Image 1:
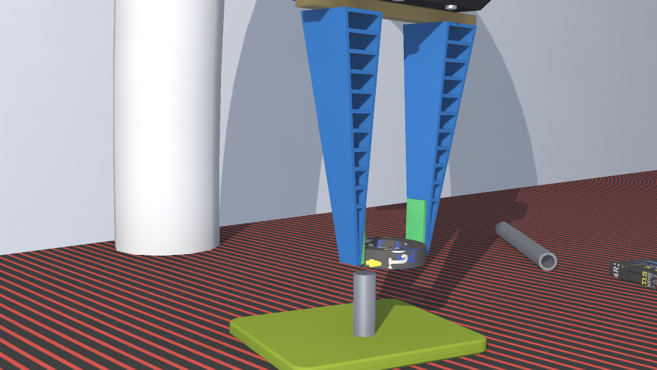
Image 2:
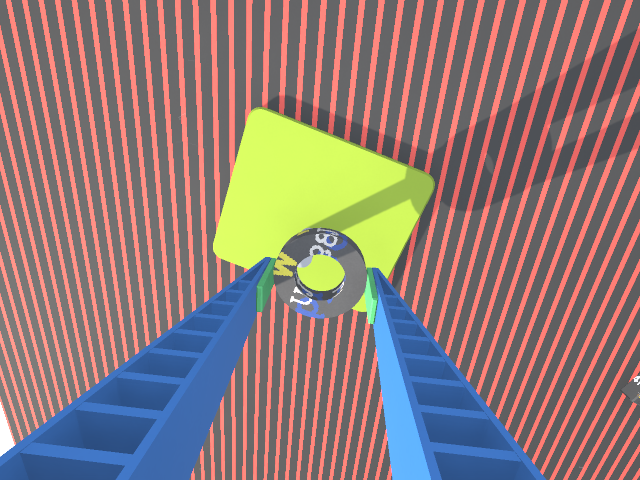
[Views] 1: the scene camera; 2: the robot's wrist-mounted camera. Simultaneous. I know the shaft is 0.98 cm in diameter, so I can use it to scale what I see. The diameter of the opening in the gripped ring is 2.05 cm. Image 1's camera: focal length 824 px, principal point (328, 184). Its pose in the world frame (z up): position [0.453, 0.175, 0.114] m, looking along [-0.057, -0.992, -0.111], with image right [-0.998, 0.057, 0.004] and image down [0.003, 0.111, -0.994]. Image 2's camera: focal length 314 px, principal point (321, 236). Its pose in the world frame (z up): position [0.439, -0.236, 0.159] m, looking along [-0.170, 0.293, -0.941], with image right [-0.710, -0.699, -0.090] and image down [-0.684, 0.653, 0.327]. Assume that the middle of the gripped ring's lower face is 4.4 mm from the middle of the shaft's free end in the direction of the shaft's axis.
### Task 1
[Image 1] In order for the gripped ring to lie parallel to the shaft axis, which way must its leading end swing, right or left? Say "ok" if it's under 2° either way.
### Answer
ok
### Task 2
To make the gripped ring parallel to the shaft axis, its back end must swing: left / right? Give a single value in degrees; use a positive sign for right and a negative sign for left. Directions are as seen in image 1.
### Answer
-1.3
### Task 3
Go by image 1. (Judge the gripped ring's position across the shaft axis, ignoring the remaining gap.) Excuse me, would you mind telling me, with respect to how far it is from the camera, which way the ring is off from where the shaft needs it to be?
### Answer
Too far from the camera
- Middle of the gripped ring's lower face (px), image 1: (383, 261)
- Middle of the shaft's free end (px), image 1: (364, 272)
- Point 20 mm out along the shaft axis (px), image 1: (365, 228)
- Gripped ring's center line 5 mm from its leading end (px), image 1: (384, 250)
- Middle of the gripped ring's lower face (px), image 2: (321, 269)
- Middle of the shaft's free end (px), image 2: (300, 257)
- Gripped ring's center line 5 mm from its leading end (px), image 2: (320, 274)
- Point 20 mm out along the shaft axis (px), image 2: (292, 278)
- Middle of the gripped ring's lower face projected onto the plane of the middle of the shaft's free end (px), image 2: (321, 265)
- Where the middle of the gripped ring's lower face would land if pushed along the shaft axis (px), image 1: (383, 270)
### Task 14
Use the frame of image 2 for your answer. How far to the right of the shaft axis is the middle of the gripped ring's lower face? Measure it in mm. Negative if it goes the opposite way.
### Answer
9.8
